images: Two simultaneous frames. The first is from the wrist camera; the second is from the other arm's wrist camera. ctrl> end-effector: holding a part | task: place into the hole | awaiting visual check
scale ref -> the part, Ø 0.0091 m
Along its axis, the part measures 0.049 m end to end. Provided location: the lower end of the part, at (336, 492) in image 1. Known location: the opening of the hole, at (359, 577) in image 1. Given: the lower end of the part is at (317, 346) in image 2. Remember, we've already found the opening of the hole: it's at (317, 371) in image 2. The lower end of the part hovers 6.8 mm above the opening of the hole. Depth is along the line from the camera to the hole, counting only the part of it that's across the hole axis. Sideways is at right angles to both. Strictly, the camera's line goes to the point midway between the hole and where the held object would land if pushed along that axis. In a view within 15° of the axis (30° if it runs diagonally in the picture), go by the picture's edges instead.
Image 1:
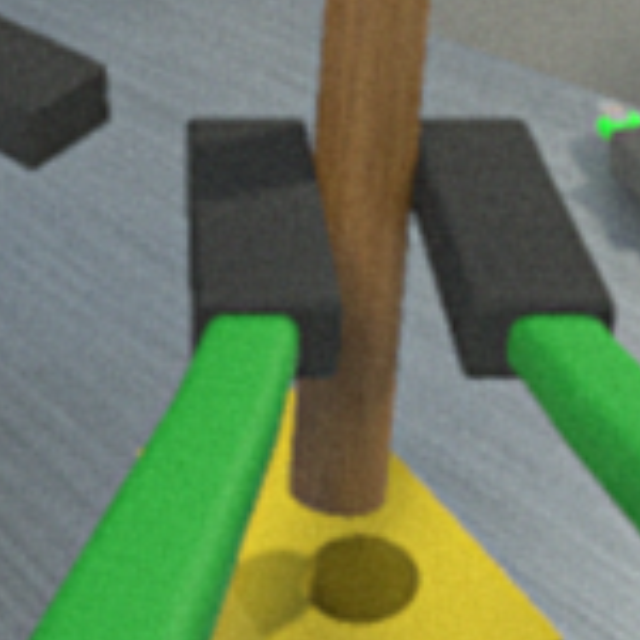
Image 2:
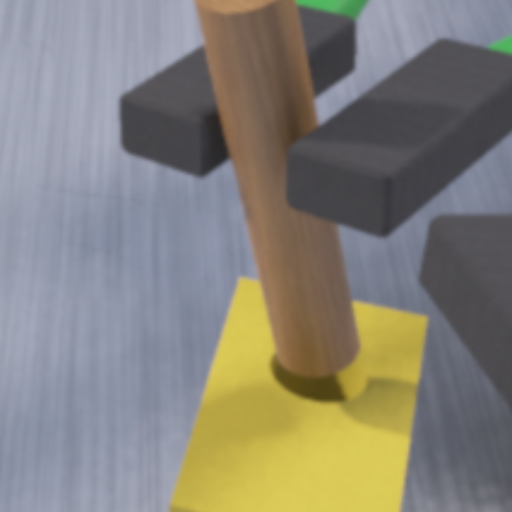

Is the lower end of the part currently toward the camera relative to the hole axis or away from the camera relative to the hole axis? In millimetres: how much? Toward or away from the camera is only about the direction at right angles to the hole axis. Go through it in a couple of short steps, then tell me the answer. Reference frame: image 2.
Image 2: bottom at (317, 346), hole at (317, 371)
Image 1: bottom at (336, 492), hole at (359, 577)
Let g be the gap along the axis, d the offset away from image 2's camera, and s the offset to the right in image 2
s ≈ -0.5 mm
In image 2 it looks 2.6 mm out along the axis: 0.77 g + 0.64 d = 2.6
In image 1 it looks 7.5 mm out along the axis: 0.7 g - 0.63 d - 0.34 s = 7.5
Solving: g = 6.8 mm, d = -4.1 mm
Answer: Toward, 4.1 mm

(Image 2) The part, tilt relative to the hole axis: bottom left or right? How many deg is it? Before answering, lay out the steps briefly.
Bottom at (317, 346)
30 mm back along its center line: (274, 141)
If it were straight, that would be at (359, 121)
The difference has a component of 79.0 px left
At about 10.34 px/mm, that's 79.0 / 10.34 = 7.6 mm
Its rear end leans asin(7.6 / 30) = 15° that way, so its bottom points right
Answer: Right, 15°

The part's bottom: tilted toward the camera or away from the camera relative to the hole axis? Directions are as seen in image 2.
Away
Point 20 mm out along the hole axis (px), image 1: (345, 404)
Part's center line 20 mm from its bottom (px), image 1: (353, 286)
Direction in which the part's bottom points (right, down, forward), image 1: [-0.05, 0.98, 0.19]
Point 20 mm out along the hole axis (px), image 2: (343, 233)
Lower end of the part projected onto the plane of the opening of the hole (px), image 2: (309, 392)
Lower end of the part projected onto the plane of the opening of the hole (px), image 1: (341, 547)
